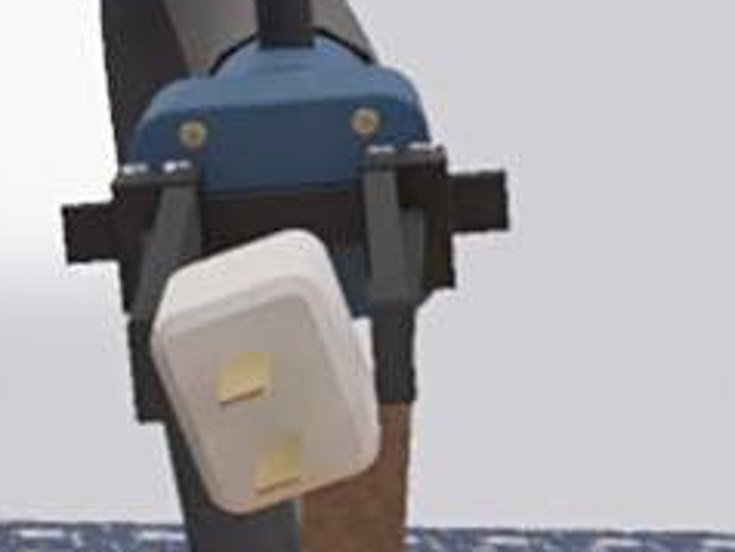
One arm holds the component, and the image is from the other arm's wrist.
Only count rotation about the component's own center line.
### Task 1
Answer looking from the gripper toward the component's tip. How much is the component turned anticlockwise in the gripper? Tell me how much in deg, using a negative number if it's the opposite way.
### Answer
-16
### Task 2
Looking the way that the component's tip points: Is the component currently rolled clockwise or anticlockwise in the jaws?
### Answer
Clockwise
